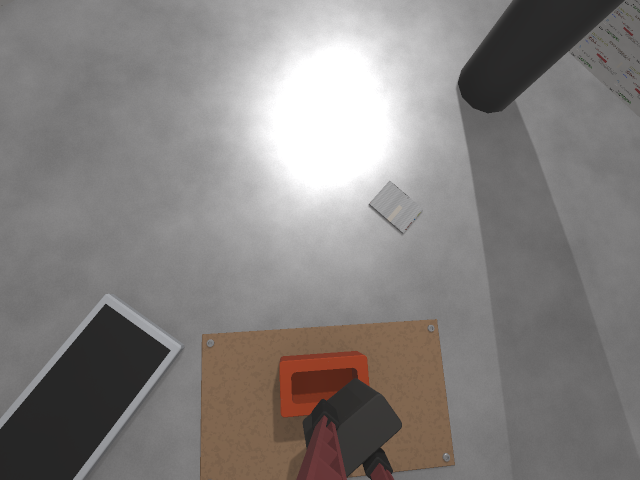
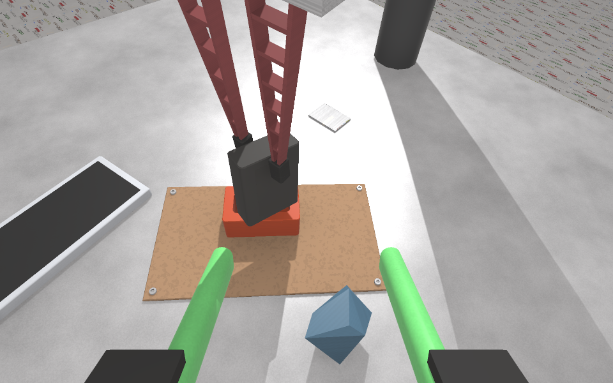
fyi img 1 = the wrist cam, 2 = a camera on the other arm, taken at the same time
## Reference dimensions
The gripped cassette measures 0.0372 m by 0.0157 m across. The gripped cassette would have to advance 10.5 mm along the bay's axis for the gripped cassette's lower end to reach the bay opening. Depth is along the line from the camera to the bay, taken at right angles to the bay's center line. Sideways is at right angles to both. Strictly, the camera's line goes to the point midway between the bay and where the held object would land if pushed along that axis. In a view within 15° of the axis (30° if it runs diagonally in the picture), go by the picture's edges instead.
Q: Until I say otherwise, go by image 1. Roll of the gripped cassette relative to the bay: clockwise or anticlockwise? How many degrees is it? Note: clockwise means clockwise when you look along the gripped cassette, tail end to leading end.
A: 32° anticlockwise
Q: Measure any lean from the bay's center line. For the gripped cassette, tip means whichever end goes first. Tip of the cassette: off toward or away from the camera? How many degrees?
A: Away, 4°
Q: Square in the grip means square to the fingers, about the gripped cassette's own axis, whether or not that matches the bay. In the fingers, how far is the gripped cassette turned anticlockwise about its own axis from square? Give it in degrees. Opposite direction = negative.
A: -15
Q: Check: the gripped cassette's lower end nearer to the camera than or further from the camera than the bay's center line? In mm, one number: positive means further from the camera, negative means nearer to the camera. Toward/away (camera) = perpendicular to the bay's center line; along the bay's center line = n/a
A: 12.0
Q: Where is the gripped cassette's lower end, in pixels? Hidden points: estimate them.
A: [337, 411]
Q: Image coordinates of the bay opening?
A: [325, 385]
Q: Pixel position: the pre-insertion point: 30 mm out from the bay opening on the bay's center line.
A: [332, 399]
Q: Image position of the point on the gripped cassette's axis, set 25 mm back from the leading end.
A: [345, 423]
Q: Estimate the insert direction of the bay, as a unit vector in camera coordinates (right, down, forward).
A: [-0.10, 0.20, 0.97]
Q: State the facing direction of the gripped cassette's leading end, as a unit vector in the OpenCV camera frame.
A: [-0.09, 0.27, 0.96]
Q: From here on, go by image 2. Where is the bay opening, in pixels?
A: [261, 202]
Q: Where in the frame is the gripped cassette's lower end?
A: [268, 206]
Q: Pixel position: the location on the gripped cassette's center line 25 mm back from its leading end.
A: [266, 179]
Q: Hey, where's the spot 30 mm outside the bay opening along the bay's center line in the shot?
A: [259, 173]
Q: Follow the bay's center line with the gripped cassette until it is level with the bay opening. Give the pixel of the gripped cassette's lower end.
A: [268, 215]
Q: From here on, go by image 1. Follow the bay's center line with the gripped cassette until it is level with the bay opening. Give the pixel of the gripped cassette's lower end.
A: [334, 405]
